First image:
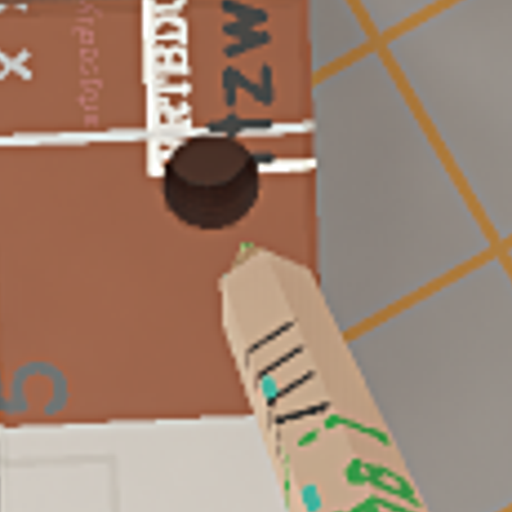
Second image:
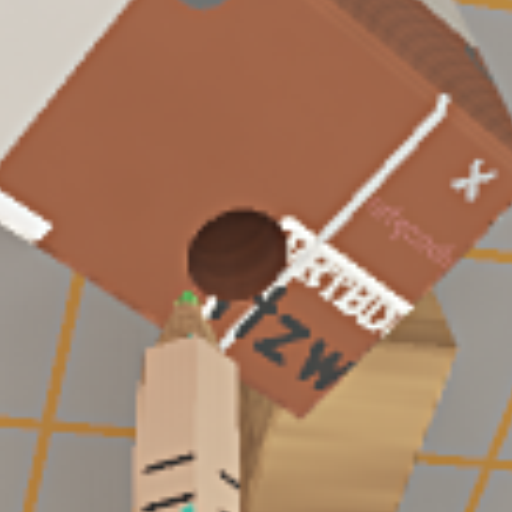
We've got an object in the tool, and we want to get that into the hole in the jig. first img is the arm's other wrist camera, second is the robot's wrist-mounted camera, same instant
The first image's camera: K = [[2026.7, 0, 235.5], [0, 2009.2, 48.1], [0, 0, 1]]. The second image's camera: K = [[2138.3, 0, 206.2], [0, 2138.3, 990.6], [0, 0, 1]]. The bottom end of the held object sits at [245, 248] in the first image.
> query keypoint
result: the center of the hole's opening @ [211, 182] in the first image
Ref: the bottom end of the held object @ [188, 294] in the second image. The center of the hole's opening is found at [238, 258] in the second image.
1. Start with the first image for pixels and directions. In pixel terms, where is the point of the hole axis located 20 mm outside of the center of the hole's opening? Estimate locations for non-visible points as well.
[214, 221]
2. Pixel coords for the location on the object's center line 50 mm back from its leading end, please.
[341, 477]
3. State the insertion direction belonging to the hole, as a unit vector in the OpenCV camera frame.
[-0.03, -0.11, 0.99]
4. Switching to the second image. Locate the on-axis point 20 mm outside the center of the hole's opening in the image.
[280, 384]
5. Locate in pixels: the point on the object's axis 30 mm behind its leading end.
[185, 498]
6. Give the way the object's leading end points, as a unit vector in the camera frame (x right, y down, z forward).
[0.00, -0.78, 0.63]
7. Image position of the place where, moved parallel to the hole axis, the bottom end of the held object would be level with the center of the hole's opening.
[175, 252]
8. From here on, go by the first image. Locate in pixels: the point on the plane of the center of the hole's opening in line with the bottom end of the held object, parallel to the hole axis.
[243, 233]
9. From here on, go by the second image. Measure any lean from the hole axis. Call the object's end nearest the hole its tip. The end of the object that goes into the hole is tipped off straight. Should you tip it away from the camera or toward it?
toward
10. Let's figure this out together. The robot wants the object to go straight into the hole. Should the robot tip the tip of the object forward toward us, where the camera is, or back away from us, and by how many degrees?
Forward toward us, 4 degrees.
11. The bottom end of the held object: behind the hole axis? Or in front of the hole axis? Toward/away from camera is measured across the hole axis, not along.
In front
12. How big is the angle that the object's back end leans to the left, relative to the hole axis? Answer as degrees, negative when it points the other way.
10
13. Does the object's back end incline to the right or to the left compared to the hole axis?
Left
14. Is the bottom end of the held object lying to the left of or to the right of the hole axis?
Left
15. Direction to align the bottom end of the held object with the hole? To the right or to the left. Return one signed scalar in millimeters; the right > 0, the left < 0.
5.6
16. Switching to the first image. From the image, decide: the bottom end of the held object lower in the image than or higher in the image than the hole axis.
Lower
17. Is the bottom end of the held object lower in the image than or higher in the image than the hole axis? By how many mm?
Lower, 5.4 mm
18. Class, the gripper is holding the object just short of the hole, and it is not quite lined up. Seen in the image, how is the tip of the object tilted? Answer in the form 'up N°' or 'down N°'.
up 8°
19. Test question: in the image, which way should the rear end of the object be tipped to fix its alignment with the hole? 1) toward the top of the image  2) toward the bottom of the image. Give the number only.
1
